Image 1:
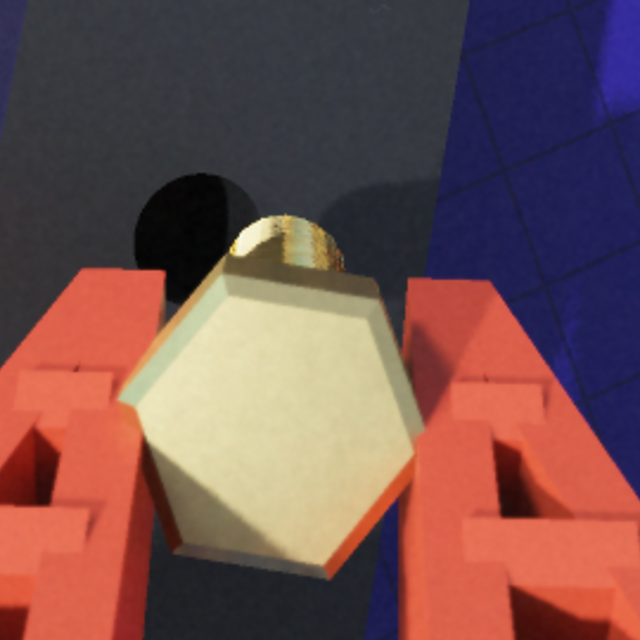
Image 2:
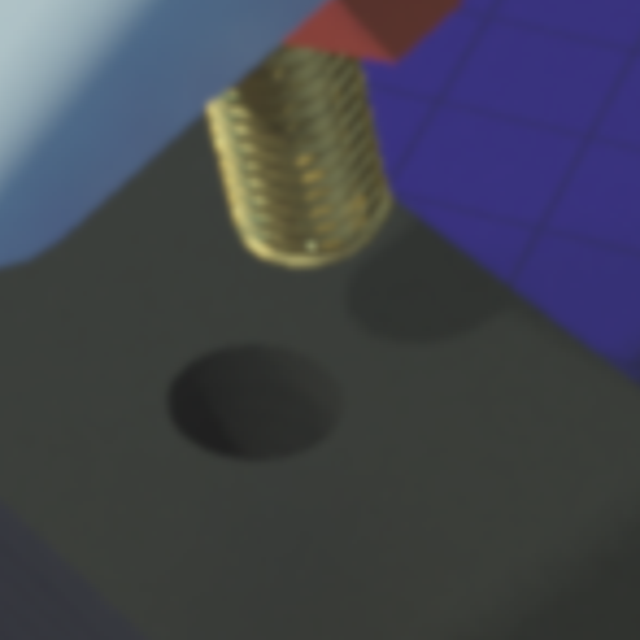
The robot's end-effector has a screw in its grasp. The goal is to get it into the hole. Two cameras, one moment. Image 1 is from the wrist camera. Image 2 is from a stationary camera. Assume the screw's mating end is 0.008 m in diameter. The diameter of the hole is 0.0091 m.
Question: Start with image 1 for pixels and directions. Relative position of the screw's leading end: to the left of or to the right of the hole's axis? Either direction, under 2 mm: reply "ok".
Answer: right
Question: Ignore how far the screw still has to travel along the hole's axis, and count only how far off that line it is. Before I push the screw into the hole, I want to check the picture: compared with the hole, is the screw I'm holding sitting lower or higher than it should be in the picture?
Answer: lower
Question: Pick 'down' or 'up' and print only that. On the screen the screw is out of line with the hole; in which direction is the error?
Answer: down
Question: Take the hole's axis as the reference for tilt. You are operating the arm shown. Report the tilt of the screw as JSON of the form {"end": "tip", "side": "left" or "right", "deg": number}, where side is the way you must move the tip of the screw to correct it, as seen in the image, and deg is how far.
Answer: {"end": "tip", "side": "left", "deg": 14}
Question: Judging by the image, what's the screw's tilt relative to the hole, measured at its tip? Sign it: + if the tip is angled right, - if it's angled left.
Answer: 14°
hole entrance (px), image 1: (199, 240)
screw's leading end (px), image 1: (283, 275)
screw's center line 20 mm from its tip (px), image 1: (280, 335)
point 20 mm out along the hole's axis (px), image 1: (266, 288)
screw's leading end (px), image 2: (313, 210)
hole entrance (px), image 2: (255, 401)
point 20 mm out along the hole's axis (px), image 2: (258, 85)
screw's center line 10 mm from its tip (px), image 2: (283, 75)
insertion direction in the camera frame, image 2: [0.00, 0.85, 0.52]
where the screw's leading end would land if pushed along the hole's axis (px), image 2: (310, 377)
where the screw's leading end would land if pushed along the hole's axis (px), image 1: (246, 250)
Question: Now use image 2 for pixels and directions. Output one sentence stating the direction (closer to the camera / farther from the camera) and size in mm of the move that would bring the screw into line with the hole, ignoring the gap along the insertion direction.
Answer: Move it 2.0 mm closer to the camera.
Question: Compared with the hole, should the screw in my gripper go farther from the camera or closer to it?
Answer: It should go closer to the camera.
